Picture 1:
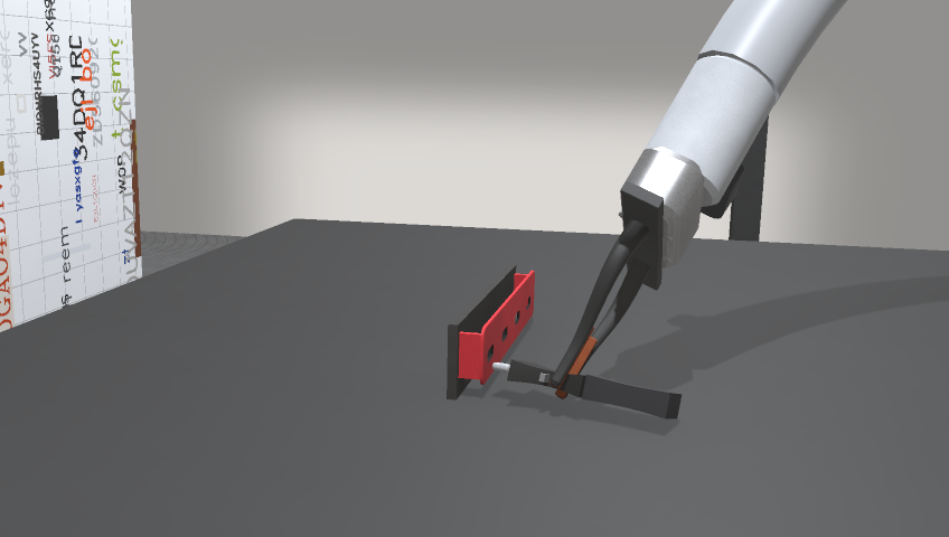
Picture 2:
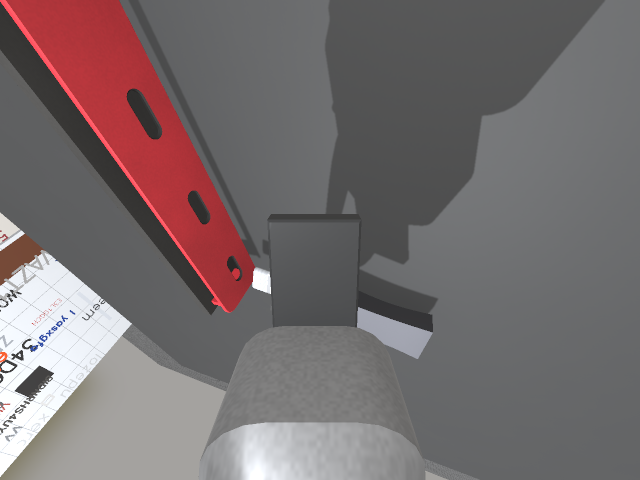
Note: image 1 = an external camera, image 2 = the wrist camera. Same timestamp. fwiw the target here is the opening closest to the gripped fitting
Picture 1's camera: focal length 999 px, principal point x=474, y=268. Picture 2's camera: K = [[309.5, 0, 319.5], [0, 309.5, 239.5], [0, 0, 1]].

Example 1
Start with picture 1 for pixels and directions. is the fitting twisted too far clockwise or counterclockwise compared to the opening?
clockwise

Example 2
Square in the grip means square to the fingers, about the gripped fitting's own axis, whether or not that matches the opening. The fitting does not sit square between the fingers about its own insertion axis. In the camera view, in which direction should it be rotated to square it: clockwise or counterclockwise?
Clockwise

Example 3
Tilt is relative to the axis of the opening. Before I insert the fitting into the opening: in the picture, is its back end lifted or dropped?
Dropped

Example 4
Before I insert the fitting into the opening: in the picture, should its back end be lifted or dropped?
Lifted

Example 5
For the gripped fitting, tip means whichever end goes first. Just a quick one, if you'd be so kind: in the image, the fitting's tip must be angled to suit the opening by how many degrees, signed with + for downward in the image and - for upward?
+7°

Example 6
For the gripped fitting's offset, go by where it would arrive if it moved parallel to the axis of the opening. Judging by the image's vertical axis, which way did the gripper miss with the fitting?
Down

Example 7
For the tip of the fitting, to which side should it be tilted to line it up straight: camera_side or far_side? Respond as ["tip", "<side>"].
["tip", "camera_side"]

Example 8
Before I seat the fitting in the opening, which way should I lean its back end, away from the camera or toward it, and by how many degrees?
Away from the camera, by 16 degrees.

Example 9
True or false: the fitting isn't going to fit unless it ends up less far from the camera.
False

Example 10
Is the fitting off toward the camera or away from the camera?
toward the camera

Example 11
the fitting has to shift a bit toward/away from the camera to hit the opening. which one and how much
away, 8.5 mm
